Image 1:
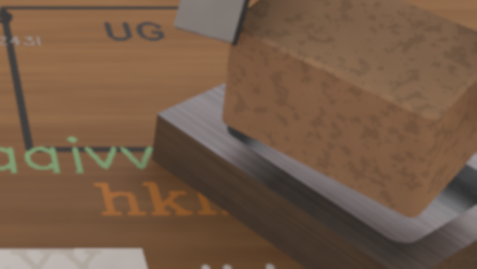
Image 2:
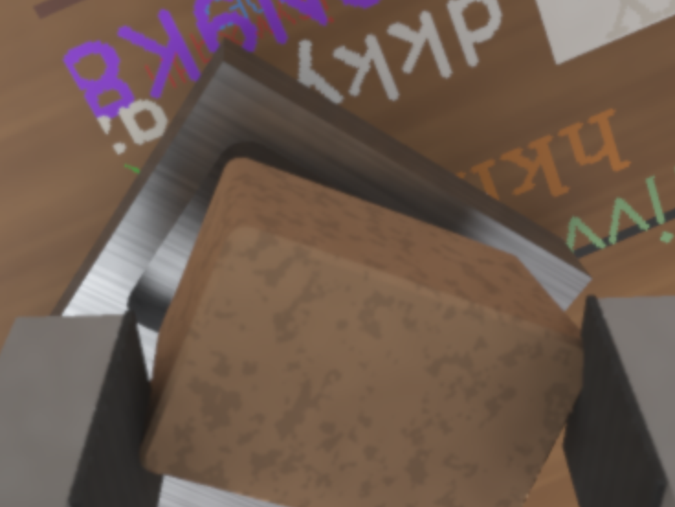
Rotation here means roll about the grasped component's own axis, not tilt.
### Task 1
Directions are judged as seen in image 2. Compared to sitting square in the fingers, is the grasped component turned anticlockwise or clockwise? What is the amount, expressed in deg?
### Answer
clockwise, 25 degrees
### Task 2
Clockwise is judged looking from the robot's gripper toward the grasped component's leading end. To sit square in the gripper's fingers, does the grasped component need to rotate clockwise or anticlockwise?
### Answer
anticlockwise
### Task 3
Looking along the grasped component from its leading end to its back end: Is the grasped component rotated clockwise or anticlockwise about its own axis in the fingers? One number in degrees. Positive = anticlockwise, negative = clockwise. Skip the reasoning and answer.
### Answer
25
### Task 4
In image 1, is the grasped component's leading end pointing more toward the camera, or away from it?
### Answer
away
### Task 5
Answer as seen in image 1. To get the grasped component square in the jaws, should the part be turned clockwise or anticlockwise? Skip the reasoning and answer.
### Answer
anticlockwise
